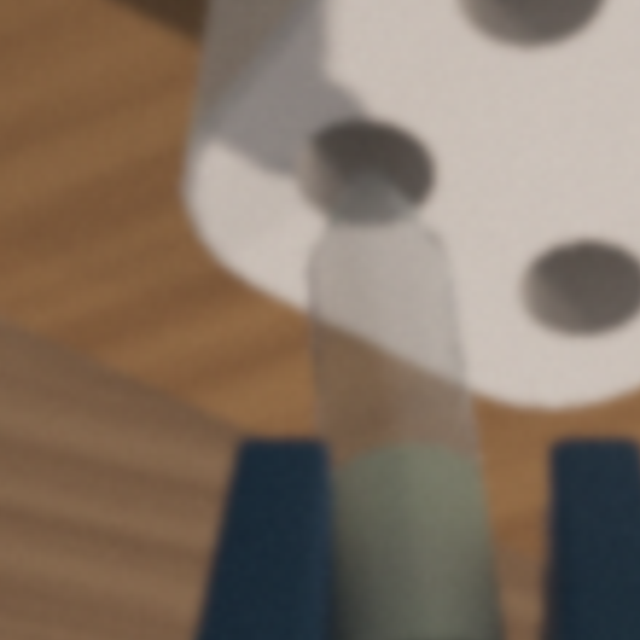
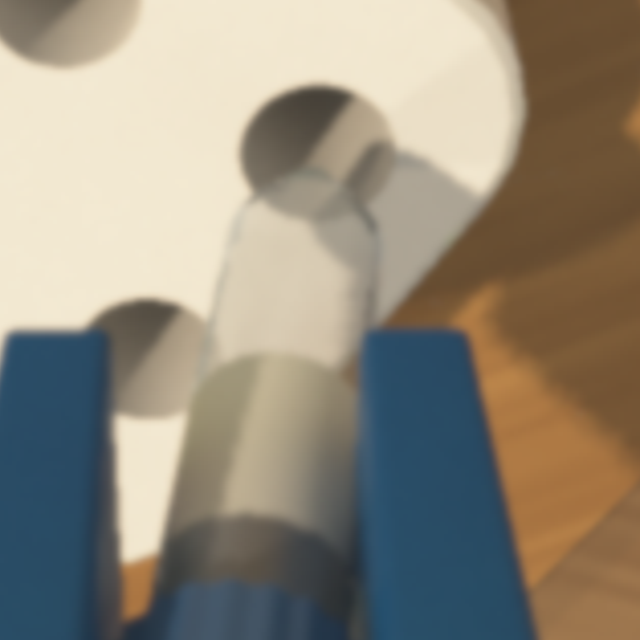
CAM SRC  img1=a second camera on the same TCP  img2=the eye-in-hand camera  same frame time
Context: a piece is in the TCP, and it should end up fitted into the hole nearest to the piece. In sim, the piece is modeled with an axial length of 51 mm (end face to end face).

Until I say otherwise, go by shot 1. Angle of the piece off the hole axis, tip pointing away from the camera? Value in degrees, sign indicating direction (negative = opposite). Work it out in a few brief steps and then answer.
If it were straight, the piece would be seen about 40° from end-on
It's seen about 42° from end-on
Its back end leans 42 - 40 = 2° farther from the camera, so its tip points closer to the camera
Final answer: -2

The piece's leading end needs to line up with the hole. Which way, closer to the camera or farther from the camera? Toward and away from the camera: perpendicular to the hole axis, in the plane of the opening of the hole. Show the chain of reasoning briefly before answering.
Shot 1: tip at x=368, y=183, hole at x=365, y=174
Shot 2: tip at x=313, y=182, hole at x=317, y=154
Let g be the gap along the axis, d the offset away from shot 1's camera, and s the offset to the right in shot 1
s ≈ 0.2 mm
In shot 1 it looks 0.5 mm out along the axis: 0.64 g + 0.77 d = 0.5
In shot 2 it looks 1.6 mm out along the axis: 0.49 g - 0.87 d - 0.12 s = 1.6
Solving: g = 1.8 mm, d = -0.9 mm
Final answer: farther

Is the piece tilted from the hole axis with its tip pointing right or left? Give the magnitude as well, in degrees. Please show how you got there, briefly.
Tip at x=368, y=183
30 mm back along its center line: x=412, y=574
If it were straight, that would be at x=353, y=564
The difference has a component of 59.4 px right
At about 19.52 px/mm, that's 59.4 / 19.52 = 3.0 mm
Its back end leans asin(3.0 / 30) = 6° that way, so its tip points left
Final answer: left, 6°

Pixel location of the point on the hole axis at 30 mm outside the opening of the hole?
x=350, y=547

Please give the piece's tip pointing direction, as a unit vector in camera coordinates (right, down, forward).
[-0.10, -0.73, 0.68]

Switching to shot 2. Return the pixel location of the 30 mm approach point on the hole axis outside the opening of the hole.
x=338, y=473

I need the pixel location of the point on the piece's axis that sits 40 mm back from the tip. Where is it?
x=246, y=636

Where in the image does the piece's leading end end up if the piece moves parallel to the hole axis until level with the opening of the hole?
x=312, y=166

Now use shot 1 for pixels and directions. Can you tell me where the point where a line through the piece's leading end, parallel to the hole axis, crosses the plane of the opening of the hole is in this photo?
x=369, y=164

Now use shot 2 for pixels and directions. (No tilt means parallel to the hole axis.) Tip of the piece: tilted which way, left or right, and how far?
6° to the right

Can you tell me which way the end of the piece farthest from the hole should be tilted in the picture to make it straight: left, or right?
Right

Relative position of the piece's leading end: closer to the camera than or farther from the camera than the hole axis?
farther

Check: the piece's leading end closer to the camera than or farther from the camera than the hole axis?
farther
